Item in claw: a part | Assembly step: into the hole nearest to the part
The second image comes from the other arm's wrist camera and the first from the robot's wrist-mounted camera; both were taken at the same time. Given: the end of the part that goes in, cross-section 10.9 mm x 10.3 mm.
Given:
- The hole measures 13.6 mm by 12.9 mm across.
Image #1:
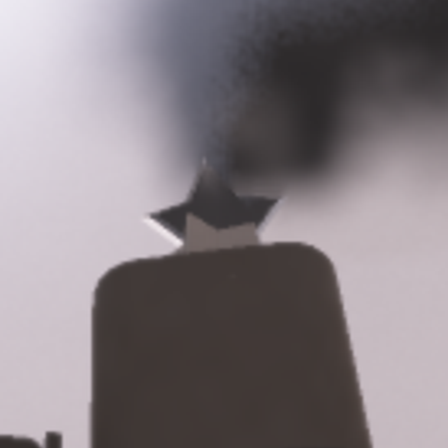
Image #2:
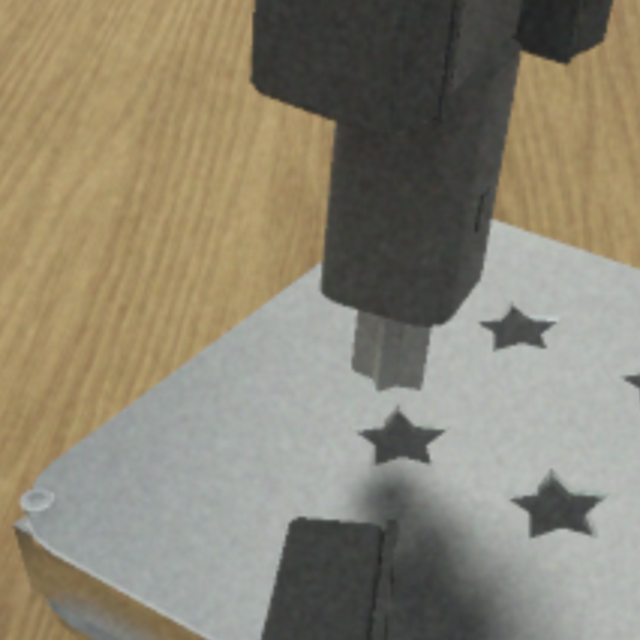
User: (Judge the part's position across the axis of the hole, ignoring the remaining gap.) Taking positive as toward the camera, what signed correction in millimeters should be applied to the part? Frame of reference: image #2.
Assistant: +1 mm
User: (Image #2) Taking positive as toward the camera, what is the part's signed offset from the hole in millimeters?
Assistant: -1 mm
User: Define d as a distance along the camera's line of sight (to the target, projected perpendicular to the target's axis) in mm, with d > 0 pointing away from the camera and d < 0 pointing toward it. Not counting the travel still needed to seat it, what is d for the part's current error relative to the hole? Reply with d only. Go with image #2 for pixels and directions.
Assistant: 1
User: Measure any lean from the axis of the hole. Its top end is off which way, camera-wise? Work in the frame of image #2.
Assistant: Away from the camera.
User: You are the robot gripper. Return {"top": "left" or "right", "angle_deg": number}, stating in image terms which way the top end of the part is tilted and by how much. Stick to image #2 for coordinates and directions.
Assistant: {"top": "right", "angle_deg": 6}
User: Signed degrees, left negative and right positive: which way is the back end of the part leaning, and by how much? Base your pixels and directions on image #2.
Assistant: +6°
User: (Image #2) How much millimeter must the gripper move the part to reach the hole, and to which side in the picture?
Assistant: 2 mm to the right
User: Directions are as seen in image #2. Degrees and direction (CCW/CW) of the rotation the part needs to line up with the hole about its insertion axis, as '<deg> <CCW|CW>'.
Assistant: 14 CW
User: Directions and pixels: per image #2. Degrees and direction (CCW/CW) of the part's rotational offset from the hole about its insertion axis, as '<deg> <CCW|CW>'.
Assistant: 14 CCW
